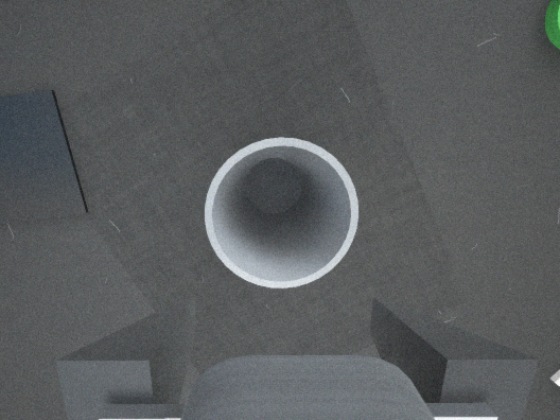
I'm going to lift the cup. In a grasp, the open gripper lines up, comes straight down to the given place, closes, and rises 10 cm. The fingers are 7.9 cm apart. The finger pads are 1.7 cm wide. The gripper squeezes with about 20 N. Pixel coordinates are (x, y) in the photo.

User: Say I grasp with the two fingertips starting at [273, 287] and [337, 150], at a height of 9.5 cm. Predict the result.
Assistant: It's held firmly, and lifts cleanly.
